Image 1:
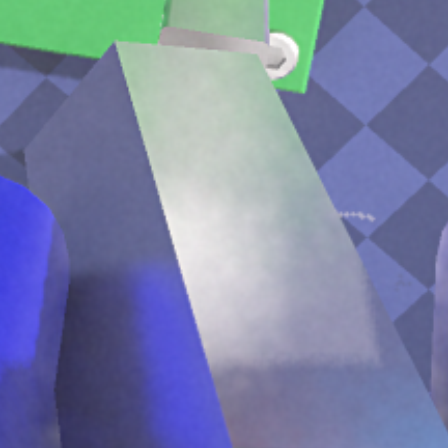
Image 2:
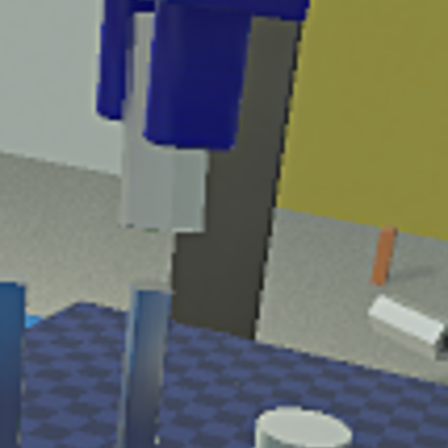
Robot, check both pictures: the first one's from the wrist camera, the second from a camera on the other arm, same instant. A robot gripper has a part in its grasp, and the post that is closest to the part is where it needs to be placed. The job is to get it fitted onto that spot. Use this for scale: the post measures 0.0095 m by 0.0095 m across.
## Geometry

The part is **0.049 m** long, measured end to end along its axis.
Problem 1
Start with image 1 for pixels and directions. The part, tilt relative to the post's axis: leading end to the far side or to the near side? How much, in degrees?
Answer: near side, 0.4 deg
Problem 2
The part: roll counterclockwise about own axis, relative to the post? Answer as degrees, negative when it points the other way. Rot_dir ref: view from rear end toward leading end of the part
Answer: 0.0
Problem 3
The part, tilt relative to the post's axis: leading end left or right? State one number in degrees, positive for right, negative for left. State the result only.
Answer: -11.2
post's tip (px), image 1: (207,84)
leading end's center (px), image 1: (166,159)
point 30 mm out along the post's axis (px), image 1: (195,254)
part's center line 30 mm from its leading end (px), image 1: (237,386)
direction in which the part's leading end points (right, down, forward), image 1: [-0.19, -0.35, 0.92]
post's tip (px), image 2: (151,285)
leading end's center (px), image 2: (160,229)
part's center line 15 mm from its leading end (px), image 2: (163,167)
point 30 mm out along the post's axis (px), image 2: (163,169)
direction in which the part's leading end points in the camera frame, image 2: [-0.08, 0.96, 0.27]
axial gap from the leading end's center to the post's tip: 15.6 mm
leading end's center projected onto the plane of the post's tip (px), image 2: (154,288)
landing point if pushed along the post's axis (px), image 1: (175,81)
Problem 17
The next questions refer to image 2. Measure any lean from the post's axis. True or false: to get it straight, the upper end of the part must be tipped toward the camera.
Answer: True
